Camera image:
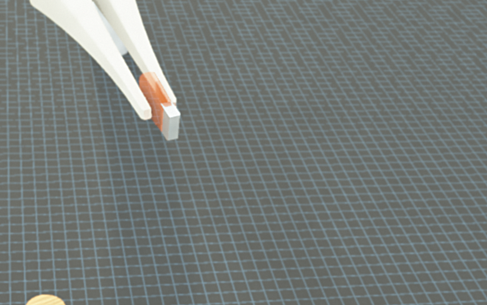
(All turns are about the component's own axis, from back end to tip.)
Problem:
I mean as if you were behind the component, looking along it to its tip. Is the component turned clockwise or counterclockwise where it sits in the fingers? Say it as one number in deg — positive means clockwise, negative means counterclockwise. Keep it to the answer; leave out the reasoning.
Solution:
-4
